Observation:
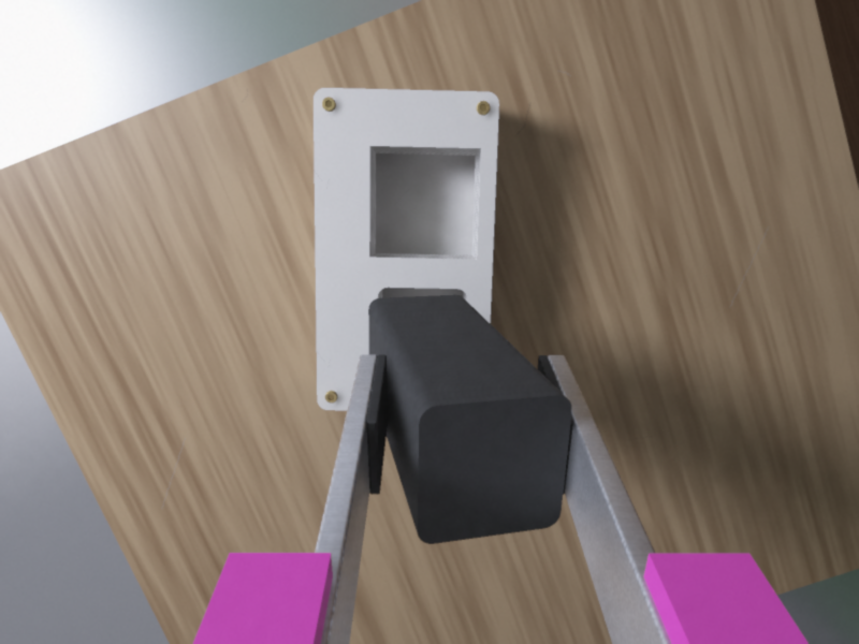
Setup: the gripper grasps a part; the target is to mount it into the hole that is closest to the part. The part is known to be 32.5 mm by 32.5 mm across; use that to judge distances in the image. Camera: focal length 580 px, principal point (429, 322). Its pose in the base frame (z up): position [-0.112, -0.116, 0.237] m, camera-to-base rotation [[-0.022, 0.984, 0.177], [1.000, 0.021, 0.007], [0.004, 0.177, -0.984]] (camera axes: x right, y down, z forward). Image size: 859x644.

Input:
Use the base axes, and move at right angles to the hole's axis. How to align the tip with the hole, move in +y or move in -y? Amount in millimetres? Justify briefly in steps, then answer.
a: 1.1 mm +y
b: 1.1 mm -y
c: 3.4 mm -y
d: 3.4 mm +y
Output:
Move right ≈ 1.1 mm, along [-0.02, 1.00, 0.00]
Move down in the image ≈ 0.7 mm, along [1.00, 0.02, 0.00]
y: 1.1 × 1.0 + 0.7 × 0.02 = 1.1 mm
So: a

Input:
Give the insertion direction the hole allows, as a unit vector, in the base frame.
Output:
[0.00, 0.00, -1.00]

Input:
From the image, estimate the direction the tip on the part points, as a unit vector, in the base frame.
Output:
[-0.13, -0.22, -0.97]

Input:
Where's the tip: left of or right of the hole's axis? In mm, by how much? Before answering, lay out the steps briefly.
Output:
Tip at (417, 343), hole at (421, 332)
Gap along the axis ≈ 22.5 mm
Pushed straight in, it lands at (418, 330)
Its miss has a component of 3.0 px left
Scale that way ≈ 2.7 px/mm
Offset = 3.0 / 2.7 = 1.1 mm
So: 1.1 mm left

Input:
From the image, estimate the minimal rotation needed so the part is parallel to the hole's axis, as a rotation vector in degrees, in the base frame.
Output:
[13, -8, 0]

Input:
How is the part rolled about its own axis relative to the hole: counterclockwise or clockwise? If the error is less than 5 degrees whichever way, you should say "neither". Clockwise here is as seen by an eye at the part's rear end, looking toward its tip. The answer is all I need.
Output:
neither

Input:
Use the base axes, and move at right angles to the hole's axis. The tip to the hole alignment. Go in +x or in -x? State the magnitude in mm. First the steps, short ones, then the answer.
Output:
Move right ≈ 1.1 mm, along [-0.02, 1.00, 0.00]
Move down in the image ≈ 0.7 mm, along [1.00, 0.02, 0.00]
x: 1.1 × -0.02 + 0.7 × 1.0 = 0.7 mm
So: 0.7 mm +x

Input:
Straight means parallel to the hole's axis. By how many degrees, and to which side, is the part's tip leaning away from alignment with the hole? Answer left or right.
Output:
13 degrees, left

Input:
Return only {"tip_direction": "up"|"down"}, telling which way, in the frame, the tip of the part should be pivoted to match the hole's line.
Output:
{"tip_direction": "down"}

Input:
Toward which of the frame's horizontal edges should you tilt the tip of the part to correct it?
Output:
Toward the bottom edge

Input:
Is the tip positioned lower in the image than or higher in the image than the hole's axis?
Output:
Higher

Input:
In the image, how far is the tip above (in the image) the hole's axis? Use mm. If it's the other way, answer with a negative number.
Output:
0.7
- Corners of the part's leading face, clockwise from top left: (368, 298), (466, 294), (462, 384), (369, 391)
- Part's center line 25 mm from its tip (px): (435, 372)
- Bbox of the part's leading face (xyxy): [368, 294, 466, 391]
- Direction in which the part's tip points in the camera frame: [-0.22, -0.31, 0.92]
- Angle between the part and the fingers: 14 degrees
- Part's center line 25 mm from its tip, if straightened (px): (416, 361)
